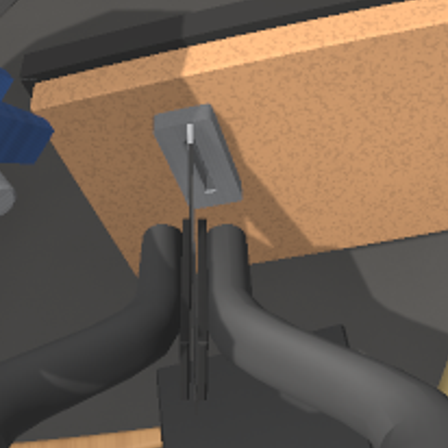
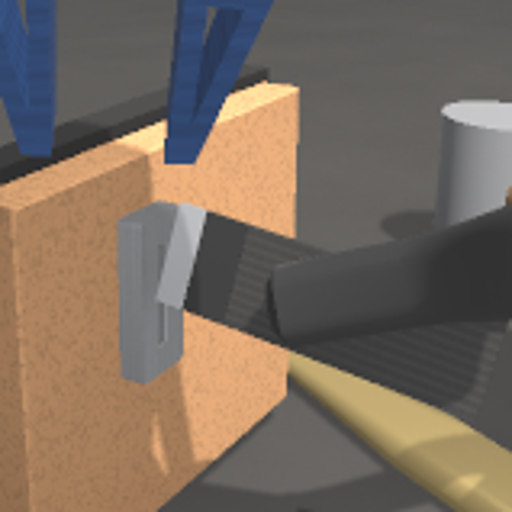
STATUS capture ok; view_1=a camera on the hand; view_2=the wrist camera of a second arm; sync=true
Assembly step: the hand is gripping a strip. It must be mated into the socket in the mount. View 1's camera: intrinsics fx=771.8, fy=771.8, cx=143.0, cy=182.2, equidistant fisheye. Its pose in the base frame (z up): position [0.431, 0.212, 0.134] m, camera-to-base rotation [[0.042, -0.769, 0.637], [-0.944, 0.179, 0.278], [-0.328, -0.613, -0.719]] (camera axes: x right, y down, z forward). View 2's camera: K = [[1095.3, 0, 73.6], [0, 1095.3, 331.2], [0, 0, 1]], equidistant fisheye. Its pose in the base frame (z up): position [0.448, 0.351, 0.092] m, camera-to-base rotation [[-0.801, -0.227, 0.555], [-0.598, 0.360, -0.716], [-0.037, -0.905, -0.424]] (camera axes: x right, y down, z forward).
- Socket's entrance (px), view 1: (200, 167)
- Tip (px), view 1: (189, 147)
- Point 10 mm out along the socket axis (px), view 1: (200, 212)
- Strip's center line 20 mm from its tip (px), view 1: (193, 252)
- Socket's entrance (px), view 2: (163, 295)
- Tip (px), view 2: (169, 251)
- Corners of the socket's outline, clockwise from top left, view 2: (159, 247), (166, 243), (166, 341), (160, 345)
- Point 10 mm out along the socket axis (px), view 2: (230, 312)
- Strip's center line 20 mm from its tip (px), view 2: (308, 300)
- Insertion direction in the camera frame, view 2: [-0.80, -0.23, 0.55]
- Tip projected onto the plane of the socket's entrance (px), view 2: (163, 250)
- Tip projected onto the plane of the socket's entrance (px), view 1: (189, 143)
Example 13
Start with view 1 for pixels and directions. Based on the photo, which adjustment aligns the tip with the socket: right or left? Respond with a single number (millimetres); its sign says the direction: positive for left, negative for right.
-2
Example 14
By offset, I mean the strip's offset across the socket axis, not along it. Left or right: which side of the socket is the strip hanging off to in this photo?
left
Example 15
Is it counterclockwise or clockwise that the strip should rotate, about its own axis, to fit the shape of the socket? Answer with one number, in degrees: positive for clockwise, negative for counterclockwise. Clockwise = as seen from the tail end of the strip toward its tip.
-16.2
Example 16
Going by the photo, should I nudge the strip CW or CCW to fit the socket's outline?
Nudge it 16.2° CCW.
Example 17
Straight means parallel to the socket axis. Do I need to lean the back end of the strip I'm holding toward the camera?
Yes.
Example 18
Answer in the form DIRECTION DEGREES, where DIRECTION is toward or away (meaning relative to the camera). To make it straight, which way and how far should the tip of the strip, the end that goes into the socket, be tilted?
away 6.4
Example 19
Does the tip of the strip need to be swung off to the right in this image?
Yes.
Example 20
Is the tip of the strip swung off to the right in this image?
No.
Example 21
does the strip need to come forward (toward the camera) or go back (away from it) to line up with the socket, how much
back, 6 mm
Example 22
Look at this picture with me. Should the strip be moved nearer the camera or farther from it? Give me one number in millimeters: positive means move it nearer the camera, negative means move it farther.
-6 mm
